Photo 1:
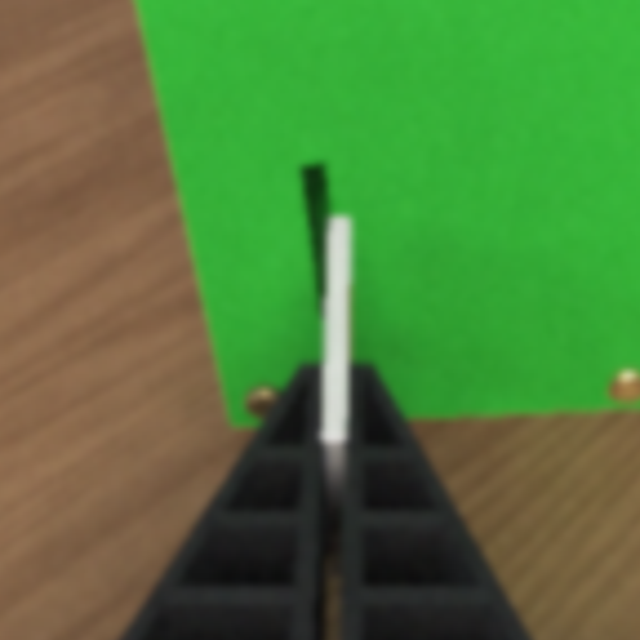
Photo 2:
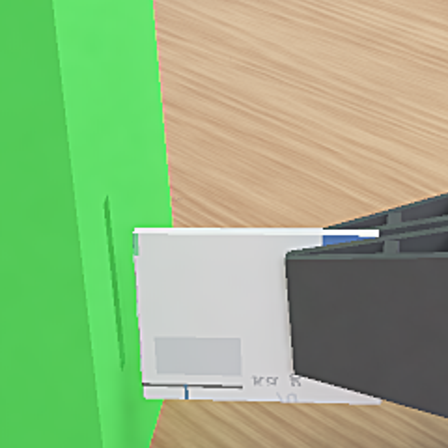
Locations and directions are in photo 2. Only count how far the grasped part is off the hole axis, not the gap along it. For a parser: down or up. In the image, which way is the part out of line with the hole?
down
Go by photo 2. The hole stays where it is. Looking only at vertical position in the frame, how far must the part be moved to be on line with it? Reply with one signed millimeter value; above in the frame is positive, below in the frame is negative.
+3.8 mm
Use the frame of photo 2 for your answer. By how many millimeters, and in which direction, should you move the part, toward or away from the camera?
4.1 mm toward the camera
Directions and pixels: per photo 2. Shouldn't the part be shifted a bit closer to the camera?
Yes
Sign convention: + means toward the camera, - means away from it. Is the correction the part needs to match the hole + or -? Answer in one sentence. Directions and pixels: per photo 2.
The correction is +.
